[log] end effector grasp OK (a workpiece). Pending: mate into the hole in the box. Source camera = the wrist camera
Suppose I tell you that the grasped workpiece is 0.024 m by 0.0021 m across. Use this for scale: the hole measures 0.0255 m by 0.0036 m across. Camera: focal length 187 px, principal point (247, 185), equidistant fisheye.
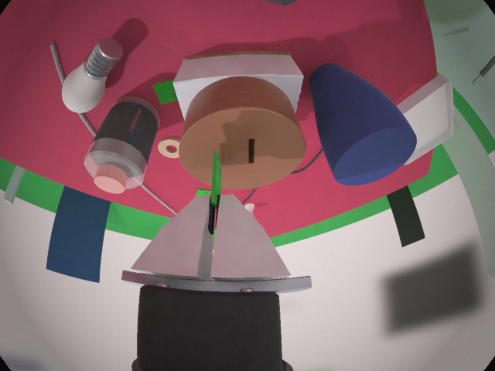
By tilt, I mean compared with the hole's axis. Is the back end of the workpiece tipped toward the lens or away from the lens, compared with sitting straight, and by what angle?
Away from the lens, 9°

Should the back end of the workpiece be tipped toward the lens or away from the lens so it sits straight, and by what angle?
Toward the lens, 9°

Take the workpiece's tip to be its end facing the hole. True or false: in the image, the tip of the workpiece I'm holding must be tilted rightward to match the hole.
False

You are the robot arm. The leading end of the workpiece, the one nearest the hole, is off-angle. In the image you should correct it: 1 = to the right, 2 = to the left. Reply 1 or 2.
2

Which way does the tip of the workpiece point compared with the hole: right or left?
Right

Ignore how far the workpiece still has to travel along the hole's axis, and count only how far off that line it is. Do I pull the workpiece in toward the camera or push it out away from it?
Pull it in toward the camera, 2.0 mm.

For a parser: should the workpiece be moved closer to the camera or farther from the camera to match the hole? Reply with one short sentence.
It should be moved closer to the camera.

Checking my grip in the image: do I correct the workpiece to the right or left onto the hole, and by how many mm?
Right, 22.1 mm

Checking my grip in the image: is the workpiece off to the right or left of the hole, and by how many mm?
Left, 22.1 mm

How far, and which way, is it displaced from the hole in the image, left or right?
22.1 mm left
